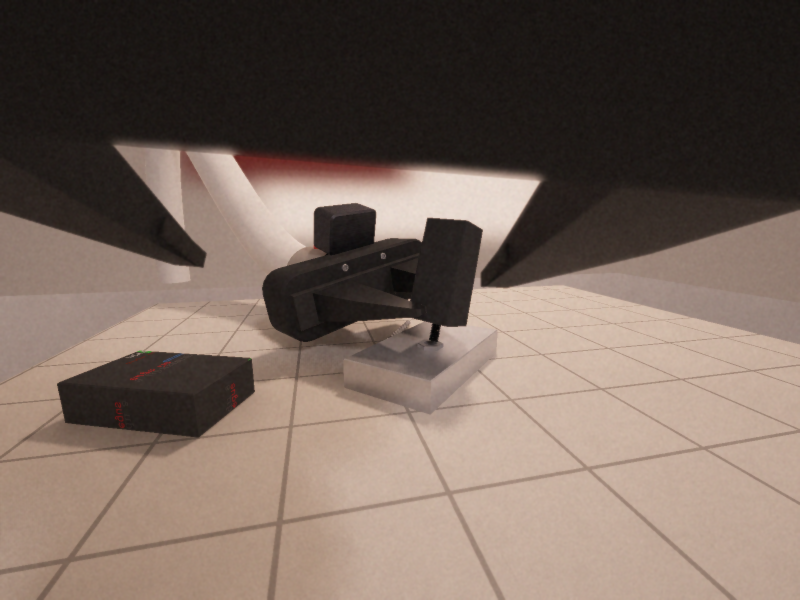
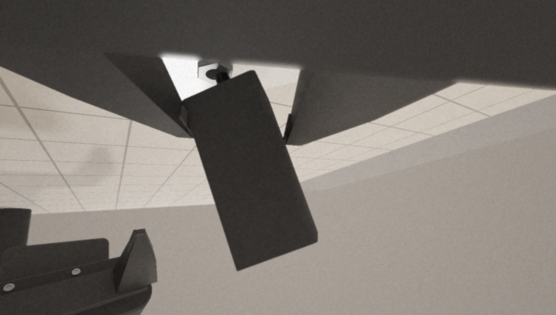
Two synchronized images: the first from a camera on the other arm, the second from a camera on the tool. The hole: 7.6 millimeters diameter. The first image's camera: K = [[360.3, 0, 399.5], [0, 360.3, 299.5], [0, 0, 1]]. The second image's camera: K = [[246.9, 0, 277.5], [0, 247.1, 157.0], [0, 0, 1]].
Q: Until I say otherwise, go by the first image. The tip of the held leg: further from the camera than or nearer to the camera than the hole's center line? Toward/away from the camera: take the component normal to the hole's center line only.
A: Further
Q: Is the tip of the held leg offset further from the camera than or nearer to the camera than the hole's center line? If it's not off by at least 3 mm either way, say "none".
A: none
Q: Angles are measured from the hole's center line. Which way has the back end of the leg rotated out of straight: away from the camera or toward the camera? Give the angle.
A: Away from the camera, 9°
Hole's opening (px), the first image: (430, 342)
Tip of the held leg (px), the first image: (433, 340)
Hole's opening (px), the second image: (215, 74)
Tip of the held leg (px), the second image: (221, 76)
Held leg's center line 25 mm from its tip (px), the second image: (241, 131)
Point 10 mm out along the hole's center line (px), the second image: (216, 97)
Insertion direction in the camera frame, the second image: [-0.12, -0.96, 0.27]
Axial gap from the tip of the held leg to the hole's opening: 1 mm
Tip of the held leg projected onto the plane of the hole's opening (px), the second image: (221, 74)
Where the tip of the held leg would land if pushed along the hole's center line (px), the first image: (433, 341)
